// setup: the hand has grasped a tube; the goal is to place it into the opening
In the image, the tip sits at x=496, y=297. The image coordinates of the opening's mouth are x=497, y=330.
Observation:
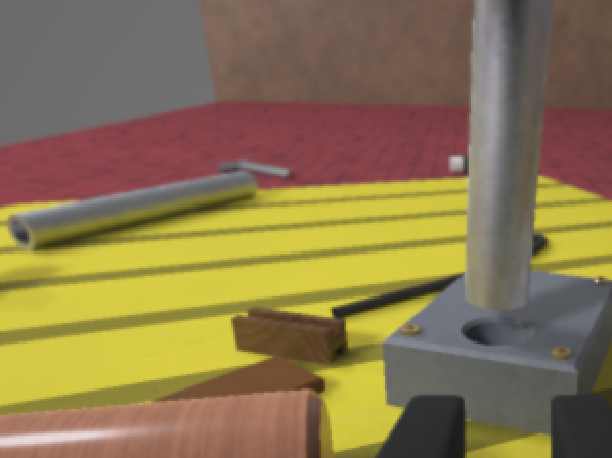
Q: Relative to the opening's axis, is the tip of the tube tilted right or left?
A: Left

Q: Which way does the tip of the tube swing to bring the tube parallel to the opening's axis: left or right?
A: Right

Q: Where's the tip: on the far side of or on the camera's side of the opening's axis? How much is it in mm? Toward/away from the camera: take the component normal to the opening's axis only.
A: Far side, 1.8 mm

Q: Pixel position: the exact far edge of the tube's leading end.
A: x=496, y=286

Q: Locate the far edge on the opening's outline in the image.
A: x=497, y=318

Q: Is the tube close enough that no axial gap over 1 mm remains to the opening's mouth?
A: No

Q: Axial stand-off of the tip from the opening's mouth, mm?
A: 8.5 mm

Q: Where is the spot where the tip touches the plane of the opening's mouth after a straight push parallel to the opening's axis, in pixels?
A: x=496, y=327

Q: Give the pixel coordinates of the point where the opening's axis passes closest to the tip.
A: x=498, y=300

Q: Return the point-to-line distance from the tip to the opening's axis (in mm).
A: 1.9 mm
